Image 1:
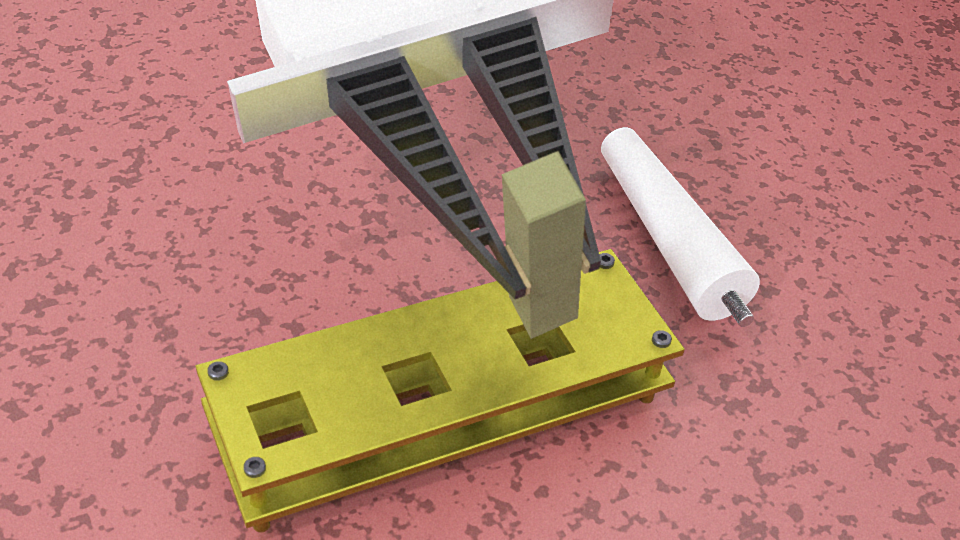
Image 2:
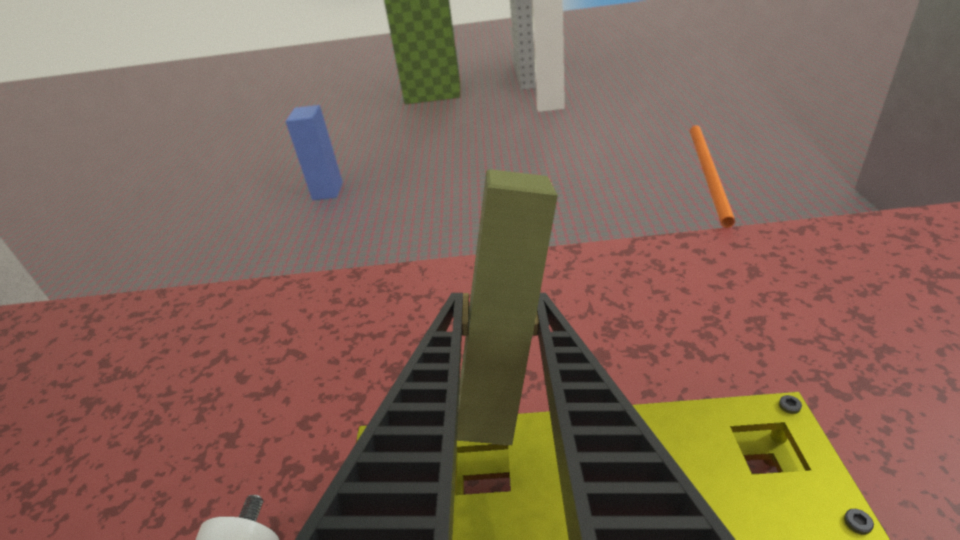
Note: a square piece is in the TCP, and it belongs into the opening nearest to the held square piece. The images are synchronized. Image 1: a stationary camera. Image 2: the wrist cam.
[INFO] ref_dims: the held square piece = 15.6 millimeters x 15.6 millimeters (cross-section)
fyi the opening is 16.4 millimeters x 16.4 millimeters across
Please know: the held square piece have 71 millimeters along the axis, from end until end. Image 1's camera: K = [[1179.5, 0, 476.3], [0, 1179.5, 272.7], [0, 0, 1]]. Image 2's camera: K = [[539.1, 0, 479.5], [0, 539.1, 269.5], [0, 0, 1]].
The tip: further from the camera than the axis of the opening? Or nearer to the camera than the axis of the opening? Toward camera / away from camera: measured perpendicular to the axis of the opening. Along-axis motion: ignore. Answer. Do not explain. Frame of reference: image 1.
Nearer

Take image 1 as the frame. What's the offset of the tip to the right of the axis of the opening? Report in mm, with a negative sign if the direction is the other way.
-0.8

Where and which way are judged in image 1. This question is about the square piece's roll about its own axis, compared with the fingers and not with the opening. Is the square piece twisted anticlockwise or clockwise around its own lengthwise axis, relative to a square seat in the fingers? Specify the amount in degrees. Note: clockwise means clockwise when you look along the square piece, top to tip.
Anticlockwise, 1°

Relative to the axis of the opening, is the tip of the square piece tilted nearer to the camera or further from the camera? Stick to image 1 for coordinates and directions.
Further

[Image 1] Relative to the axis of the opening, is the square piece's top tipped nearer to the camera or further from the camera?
Nearer
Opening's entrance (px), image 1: [540, 340]
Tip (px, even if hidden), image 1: [543, 307]
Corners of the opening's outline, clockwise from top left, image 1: [506, 329], [552, 315], [576, 352], [528, 366]
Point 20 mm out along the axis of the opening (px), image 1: [547, 296]
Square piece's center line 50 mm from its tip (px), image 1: [543, 227]
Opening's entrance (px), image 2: [482, 468]
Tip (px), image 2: [483, 425]
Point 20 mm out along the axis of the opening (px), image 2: [474, 426]
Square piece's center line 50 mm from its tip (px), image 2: [507, 264]
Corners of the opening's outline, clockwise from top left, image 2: [456, 446], [508, 442], [511, 491], [454, 495]
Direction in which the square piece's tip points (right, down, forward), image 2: [-0.12, 0.91, 0.39]
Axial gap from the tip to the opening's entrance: 17.9 mm
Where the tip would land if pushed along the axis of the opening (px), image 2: [489, 462]
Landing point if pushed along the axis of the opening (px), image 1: [537, 346]

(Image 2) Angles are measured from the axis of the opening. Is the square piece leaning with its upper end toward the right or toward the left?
Its upper end is leaning toward the right.

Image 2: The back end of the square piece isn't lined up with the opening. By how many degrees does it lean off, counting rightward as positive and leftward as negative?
+15°
